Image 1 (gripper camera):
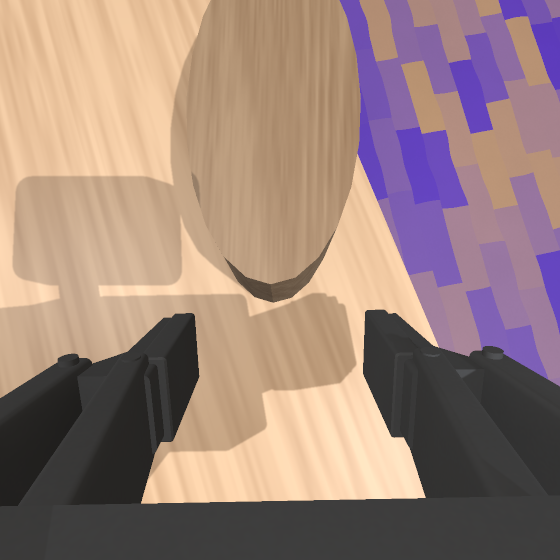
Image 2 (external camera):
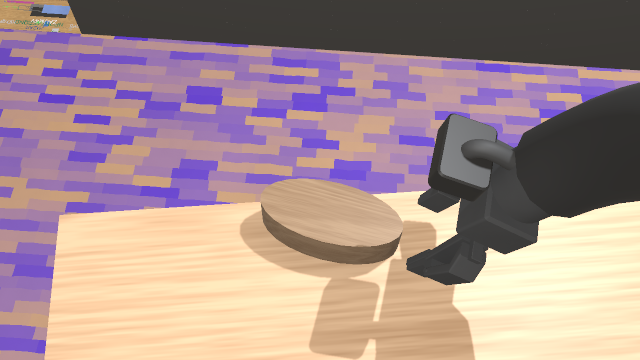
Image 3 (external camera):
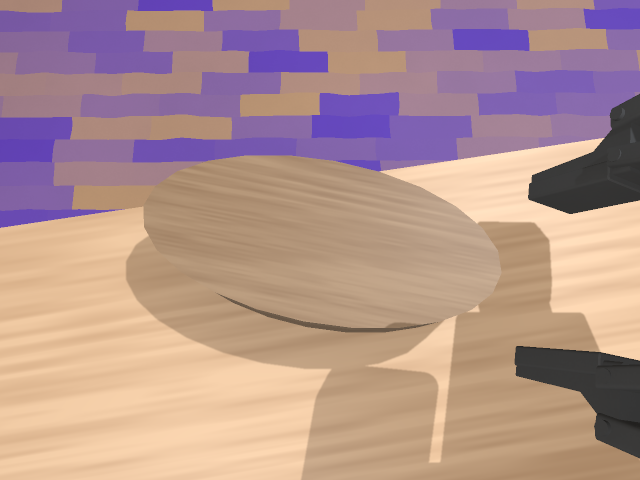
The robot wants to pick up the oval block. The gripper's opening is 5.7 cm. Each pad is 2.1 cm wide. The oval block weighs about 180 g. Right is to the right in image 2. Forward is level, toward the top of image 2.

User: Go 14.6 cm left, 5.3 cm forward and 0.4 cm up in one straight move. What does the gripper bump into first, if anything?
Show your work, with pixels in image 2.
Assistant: Path of the gripper's tip: [422, 235] to [269, 181]
Height above the table: 3.6 cm to 3.9 cm
After 3.1 cm, a finger hits the oval block at [375, 247].
Answer: The oval block
